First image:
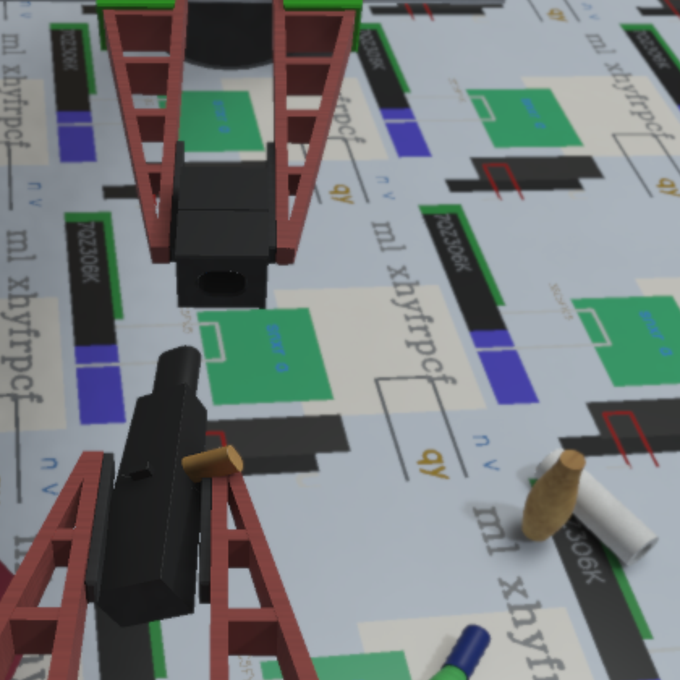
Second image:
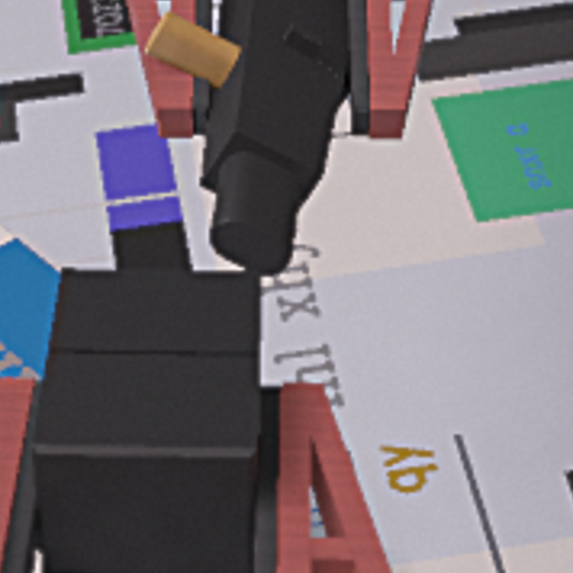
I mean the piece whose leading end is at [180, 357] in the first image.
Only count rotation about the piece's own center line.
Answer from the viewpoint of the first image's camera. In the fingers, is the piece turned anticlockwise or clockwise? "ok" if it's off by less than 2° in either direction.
anticlockwise

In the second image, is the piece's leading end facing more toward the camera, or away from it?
toward

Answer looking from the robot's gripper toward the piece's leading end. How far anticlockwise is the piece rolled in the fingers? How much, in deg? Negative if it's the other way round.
28
